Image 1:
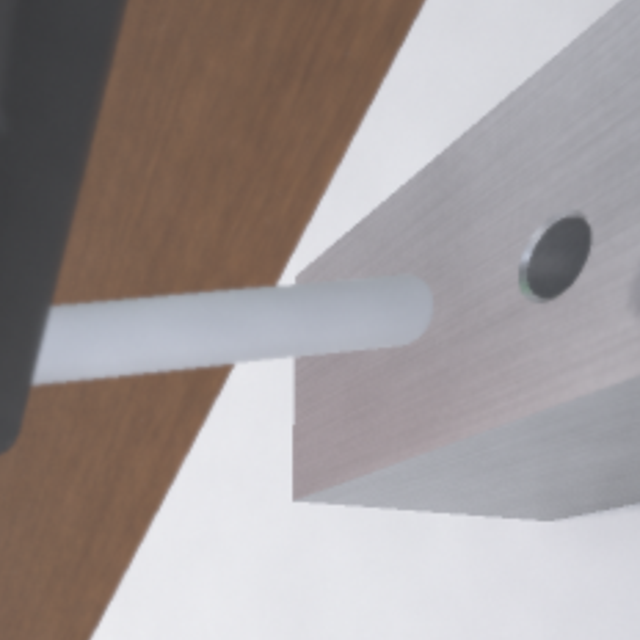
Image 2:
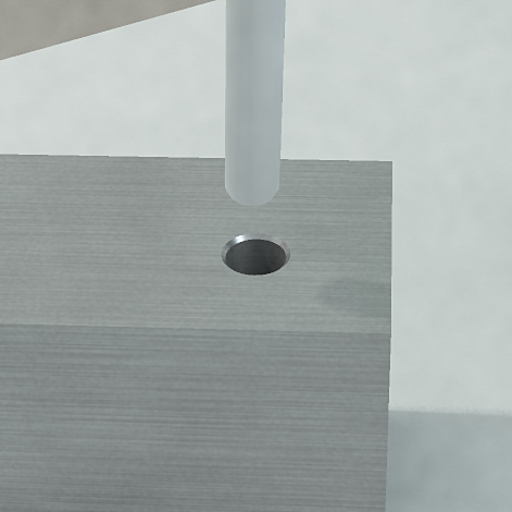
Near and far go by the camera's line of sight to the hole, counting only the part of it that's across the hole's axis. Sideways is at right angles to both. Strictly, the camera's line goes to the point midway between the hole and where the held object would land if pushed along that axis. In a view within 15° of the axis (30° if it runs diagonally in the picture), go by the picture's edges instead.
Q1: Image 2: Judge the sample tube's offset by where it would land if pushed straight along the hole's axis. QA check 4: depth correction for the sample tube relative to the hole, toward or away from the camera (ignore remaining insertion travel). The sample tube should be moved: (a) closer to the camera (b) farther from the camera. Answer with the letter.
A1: b

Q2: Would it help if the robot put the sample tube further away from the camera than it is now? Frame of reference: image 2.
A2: Yes

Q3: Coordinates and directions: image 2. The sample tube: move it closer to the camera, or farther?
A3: Farther

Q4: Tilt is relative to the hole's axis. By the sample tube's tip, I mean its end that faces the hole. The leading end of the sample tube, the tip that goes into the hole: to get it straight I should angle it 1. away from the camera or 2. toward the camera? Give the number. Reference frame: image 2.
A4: 2

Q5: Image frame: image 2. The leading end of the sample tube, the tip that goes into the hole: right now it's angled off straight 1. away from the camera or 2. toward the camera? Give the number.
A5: 1
